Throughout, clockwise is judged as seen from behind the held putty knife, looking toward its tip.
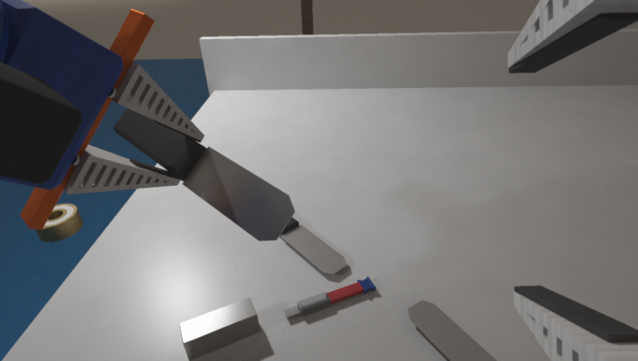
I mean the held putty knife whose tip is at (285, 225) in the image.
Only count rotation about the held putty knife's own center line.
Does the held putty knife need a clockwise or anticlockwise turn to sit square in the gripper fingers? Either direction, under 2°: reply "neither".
Clockwise

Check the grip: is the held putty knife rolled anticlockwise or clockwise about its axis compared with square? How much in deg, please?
Anticlockwise, 8°
